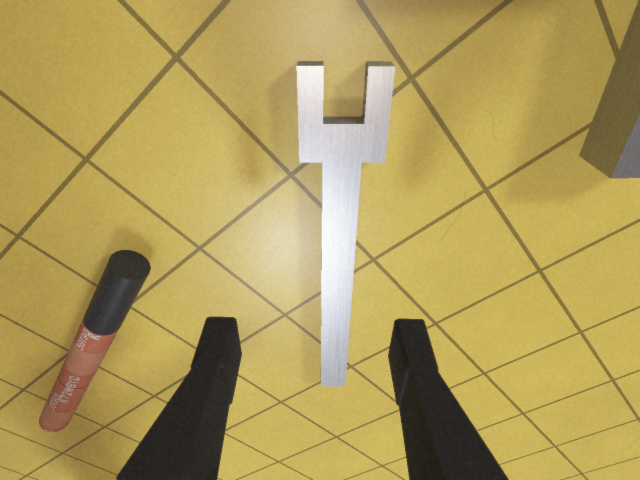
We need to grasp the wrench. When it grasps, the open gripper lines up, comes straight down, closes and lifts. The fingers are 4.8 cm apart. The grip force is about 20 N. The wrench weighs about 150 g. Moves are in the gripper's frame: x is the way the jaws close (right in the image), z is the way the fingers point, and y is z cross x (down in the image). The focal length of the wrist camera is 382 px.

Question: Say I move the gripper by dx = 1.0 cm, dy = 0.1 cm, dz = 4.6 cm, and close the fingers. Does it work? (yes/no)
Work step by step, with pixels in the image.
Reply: Open fingertips: [283, 252] and [398, 254]
Their height above the table: 0.4 cm
Way in: clear.
The fingers overlap it by 0.4 cm from their tips.
Width at the pads: 1.2 cm
Once gripped, the pads press on it head-on.
Weight: about 150 g
Center of mass: [337, 252], 0.0 cm horizontally from the middle of where it's gripped
The pads can hold that.
Answer: yes
